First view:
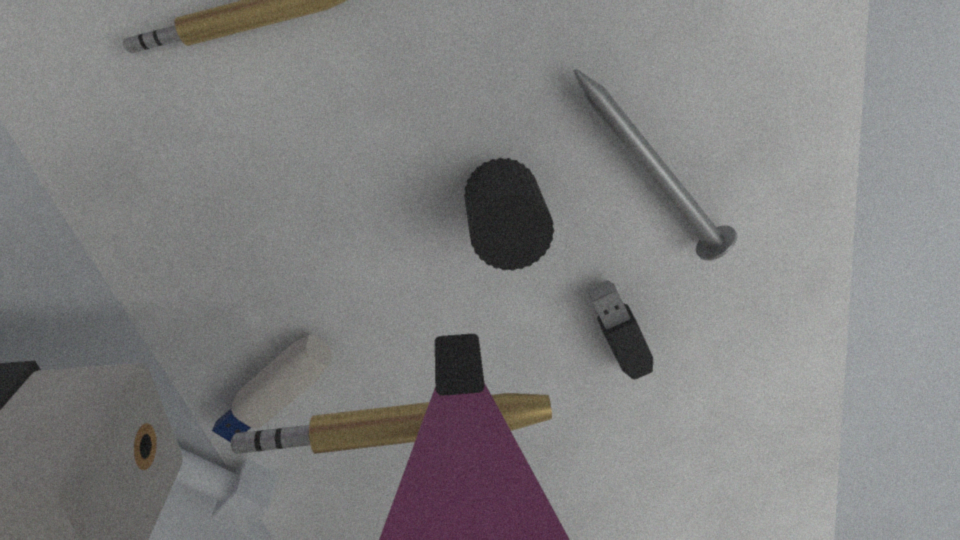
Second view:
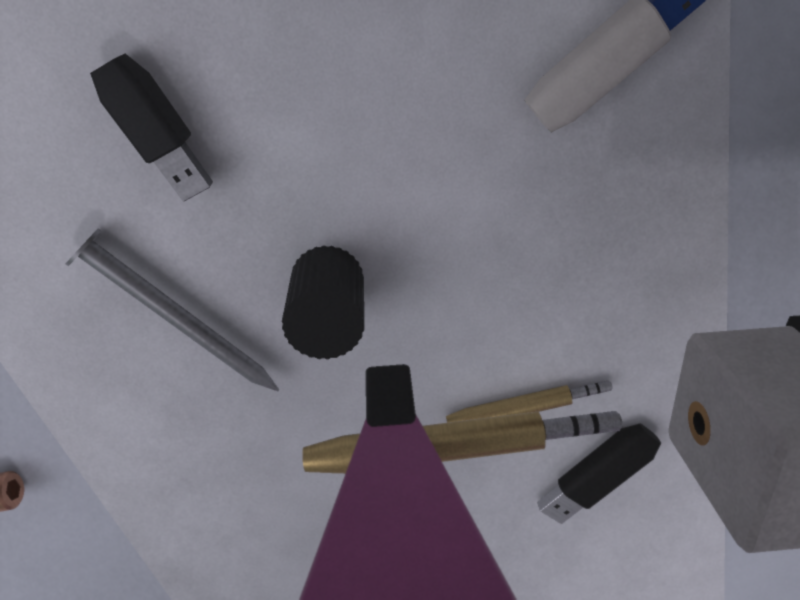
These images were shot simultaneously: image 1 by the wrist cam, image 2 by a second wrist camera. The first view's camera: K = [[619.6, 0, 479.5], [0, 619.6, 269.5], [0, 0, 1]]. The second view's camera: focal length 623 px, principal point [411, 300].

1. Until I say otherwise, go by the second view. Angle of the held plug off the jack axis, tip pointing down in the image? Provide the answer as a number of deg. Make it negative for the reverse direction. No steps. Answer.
-2
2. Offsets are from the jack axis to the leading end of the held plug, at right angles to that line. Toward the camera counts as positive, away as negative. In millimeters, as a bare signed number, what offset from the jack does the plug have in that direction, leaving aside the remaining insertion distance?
0.7
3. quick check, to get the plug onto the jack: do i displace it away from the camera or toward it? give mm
away from the camera, 0.7 mm
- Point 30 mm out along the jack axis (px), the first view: [323, 431]
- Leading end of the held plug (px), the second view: [619, 420]
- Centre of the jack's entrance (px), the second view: [699, 423]
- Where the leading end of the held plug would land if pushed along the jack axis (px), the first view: [149, 450]
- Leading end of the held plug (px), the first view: [233, 443]
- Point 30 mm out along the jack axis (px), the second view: [530, 437]
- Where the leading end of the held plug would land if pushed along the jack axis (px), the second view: [699, 413]
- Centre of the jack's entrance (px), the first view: [145, 446]
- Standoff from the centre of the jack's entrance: 14.2 mm
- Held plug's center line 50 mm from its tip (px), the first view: [520, 410]
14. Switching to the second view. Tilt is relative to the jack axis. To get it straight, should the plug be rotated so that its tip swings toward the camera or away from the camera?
Away from the camera
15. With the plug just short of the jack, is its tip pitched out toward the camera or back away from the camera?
Out toward the camera
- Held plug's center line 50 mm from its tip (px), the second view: [334, 455]
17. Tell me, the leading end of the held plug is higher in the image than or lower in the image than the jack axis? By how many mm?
Higher, 1.6 mm
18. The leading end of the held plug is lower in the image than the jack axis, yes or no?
No
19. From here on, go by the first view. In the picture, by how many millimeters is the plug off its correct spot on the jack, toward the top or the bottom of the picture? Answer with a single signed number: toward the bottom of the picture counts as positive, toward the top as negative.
+0.8 mm
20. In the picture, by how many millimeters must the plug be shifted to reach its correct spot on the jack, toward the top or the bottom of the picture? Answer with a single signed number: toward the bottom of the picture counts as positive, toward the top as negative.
-0.8 mm
